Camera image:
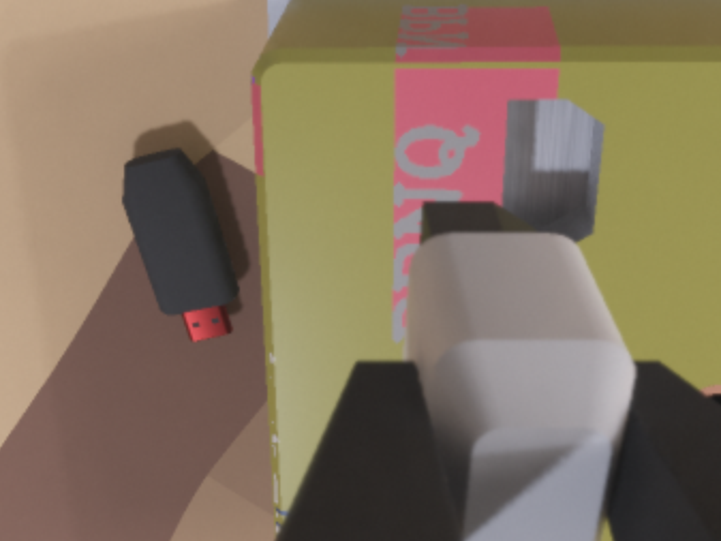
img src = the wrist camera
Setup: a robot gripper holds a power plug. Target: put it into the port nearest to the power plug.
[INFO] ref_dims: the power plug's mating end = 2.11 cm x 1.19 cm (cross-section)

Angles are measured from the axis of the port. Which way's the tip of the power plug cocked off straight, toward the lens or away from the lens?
Toward
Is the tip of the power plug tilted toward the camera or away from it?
toward
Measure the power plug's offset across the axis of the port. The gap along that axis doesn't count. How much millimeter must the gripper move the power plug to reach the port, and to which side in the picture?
10.5 mm to the right
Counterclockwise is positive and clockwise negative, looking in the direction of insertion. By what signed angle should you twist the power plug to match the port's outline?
+2°
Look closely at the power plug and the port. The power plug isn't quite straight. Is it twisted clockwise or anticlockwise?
clockwise
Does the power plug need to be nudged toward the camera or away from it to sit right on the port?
Away from it
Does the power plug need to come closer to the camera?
No.
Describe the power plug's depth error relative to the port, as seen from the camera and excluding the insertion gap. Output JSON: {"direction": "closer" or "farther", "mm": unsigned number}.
{"direction": "closer", "mm": 2.2}
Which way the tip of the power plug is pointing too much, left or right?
It points too much to the left.
